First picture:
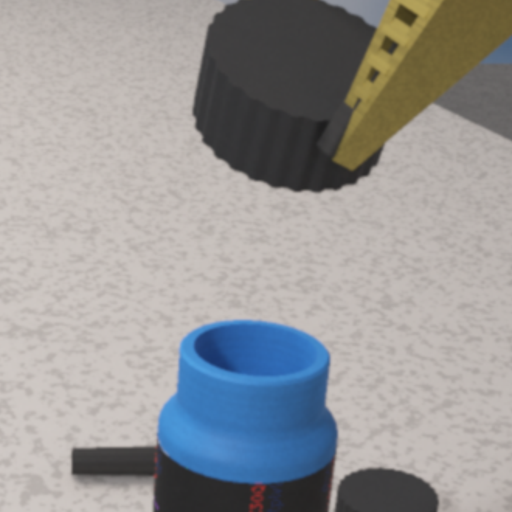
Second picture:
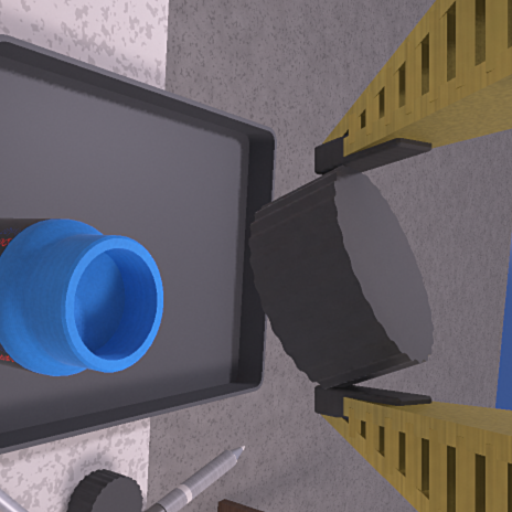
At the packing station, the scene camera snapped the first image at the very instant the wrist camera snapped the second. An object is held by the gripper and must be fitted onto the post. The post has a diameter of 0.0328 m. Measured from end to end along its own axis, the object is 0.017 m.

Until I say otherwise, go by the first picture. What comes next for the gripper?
Tilt the object's tail end 8 degrees to the left and 24 degrees further from the camera, pivoting on its leading end. Move the object 2 mm to the left and 6 mm further from the camera. Then guide it straight on.
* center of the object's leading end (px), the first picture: (288, 125)
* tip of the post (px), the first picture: (255, 349)
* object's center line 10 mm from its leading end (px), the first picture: (299, 85)
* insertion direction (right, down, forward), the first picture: [-0.12, 0.90, 0.42]
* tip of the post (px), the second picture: (118, 304)
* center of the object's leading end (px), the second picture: (307, 295)
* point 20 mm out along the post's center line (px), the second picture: (181, 312)
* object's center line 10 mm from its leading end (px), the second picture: (353, 276)
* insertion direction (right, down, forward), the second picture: [-0.81, -0.10, 0.58]
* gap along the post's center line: 51 mm
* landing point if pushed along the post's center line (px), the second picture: (120, 278)
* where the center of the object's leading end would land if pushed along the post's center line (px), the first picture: (266, 361)
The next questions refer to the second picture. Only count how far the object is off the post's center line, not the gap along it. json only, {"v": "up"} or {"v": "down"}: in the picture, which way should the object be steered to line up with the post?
{"v": "down"}
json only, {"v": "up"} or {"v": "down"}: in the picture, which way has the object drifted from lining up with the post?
{"v": "up"}
